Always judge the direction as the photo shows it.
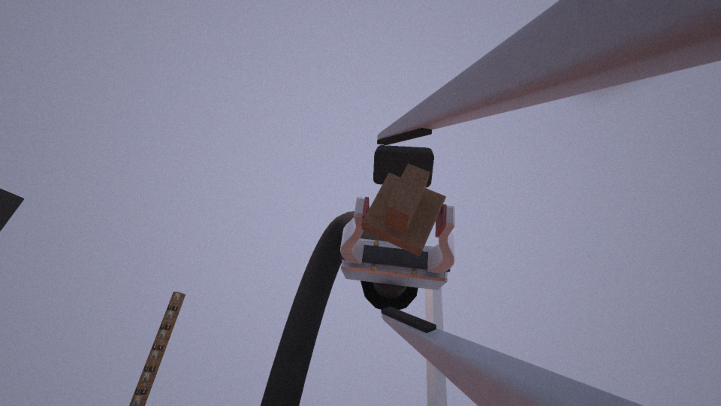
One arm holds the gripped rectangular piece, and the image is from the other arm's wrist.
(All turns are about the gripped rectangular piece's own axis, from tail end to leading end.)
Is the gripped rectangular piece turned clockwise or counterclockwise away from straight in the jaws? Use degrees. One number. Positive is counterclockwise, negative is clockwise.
-20
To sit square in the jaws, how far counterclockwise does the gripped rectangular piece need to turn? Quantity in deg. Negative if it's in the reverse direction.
20
